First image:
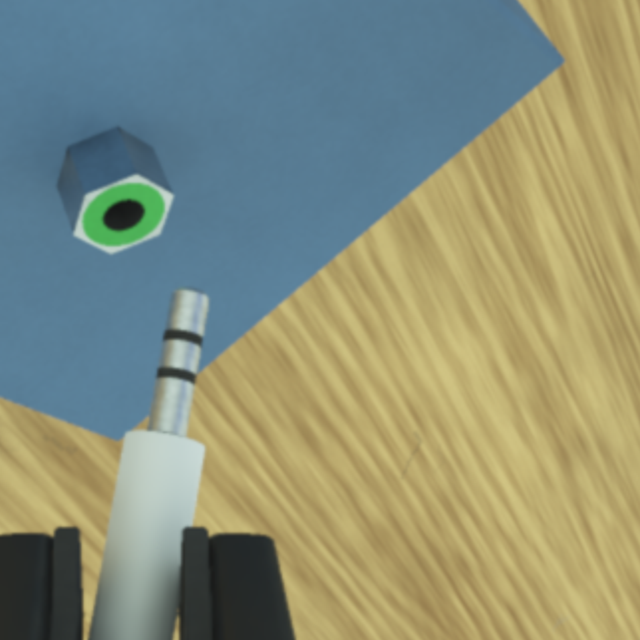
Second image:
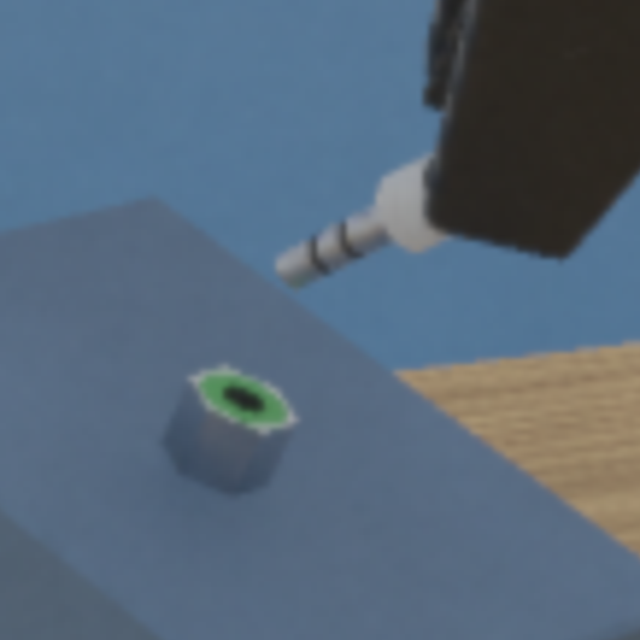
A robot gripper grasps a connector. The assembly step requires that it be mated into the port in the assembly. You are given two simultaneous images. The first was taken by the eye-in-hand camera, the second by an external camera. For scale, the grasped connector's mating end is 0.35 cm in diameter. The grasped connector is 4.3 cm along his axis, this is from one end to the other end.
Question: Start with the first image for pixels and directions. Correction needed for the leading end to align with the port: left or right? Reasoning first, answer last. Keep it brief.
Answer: Leading end at (191, 291), port at (123, 215)
Gap along the axis ≈ 11.4 mm
Pushed straight in, it lands at (155, 206)
Its miss has a component of 33.1 px right
Scale that way ≈ 10.41 px/mm
Offset = 33.1 / 10.41 = 3.2 mm
Final answer: Left
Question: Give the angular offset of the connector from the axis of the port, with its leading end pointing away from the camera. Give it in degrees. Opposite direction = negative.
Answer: -19
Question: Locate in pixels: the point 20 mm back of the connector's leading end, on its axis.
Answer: (153, 508)
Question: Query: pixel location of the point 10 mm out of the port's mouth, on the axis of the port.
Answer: (152, 289)
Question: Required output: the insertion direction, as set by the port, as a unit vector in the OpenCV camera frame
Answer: [-0.27, -0.71, 0.65]
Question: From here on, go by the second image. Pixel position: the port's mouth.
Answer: (243, 399)
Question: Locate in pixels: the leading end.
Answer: (286, 273)
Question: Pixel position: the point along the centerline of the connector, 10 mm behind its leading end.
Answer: (370, 231)
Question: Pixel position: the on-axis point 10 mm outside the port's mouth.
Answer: (286, 305)
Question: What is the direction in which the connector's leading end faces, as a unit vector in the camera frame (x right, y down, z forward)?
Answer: [-0.61, 0.29, 0.74]
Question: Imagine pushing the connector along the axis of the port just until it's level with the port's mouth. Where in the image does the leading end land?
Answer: (237, 380)
